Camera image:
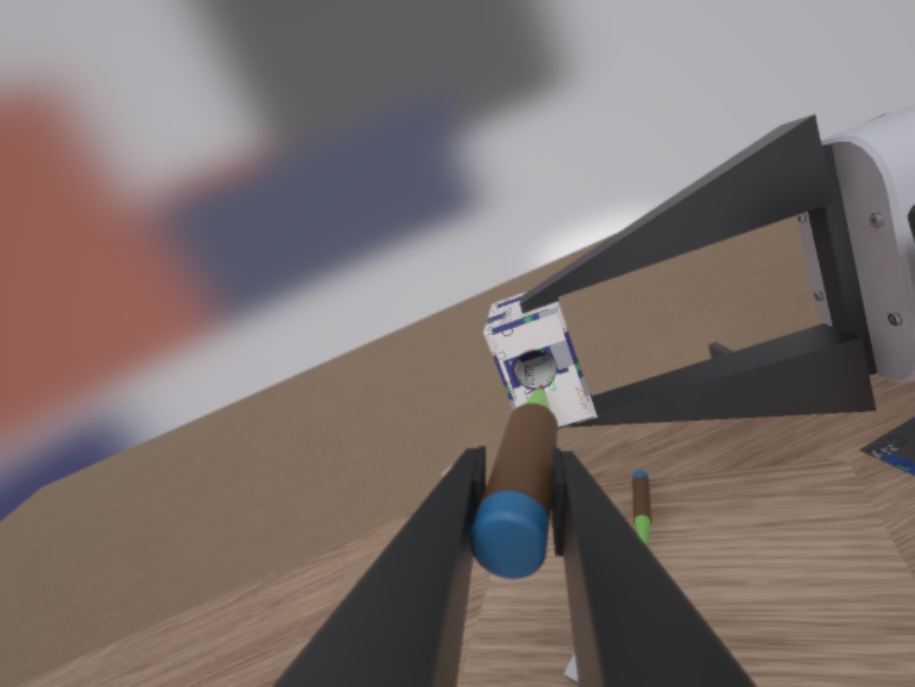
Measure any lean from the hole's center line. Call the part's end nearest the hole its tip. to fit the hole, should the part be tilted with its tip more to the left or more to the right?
left
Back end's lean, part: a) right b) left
b
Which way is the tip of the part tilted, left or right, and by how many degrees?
Right, 6 degrees
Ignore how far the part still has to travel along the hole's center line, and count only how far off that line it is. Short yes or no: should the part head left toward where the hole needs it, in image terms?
Yes
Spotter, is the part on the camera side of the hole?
No
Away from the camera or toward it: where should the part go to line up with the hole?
Toward it
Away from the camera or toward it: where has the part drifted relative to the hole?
Away from it
